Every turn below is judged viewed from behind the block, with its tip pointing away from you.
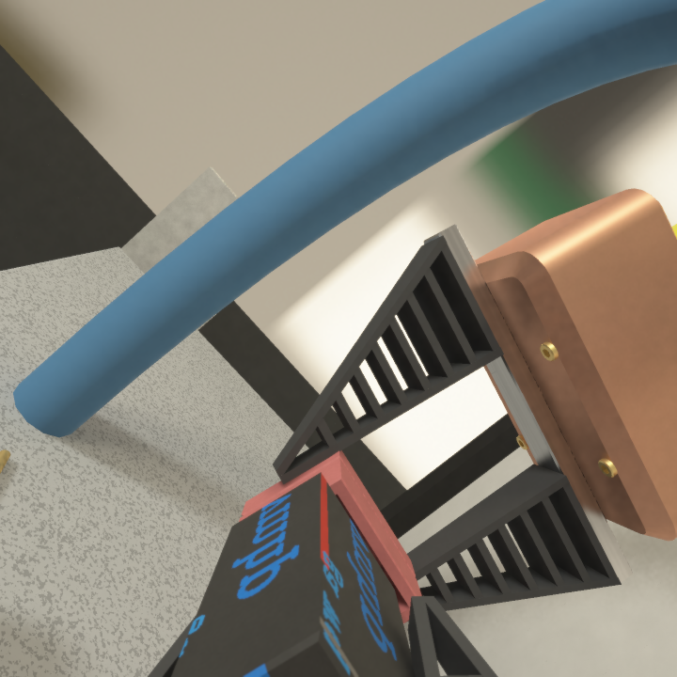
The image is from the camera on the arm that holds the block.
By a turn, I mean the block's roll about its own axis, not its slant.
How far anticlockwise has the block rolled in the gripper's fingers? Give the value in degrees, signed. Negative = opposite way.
31

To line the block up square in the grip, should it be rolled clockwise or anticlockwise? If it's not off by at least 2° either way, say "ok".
Clockwise
